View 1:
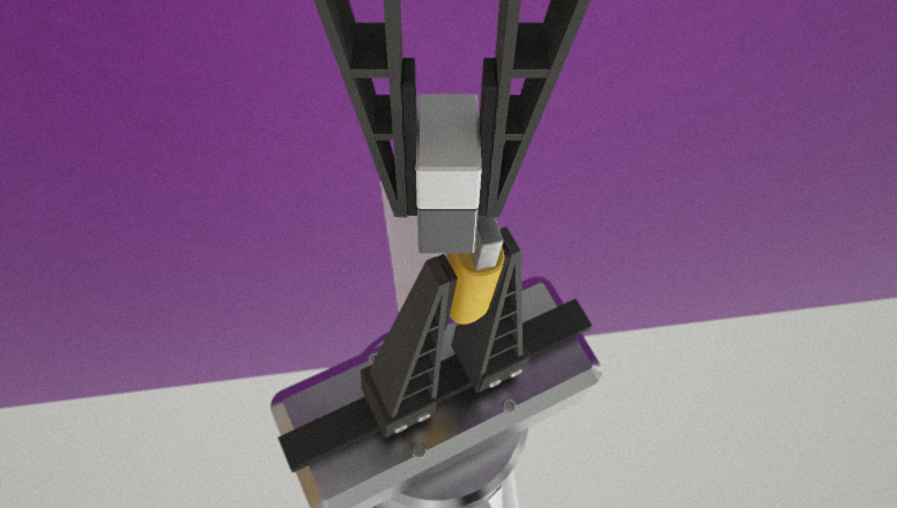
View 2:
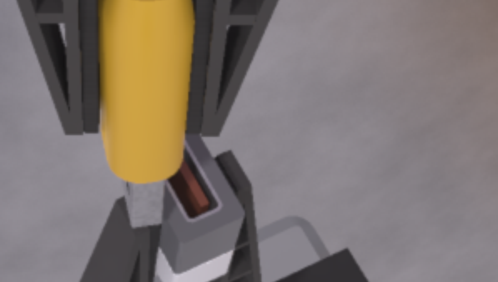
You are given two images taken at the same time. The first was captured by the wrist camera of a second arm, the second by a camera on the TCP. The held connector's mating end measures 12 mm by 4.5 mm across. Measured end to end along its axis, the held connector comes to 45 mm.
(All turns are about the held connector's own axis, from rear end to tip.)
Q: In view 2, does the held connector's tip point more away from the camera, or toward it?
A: away

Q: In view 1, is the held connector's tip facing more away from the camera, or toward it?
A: toward

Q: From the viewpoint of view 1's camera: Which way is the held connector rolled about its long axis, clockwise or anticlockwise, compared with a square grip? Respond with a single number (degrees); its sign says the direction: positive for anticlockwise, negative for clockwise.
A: -11
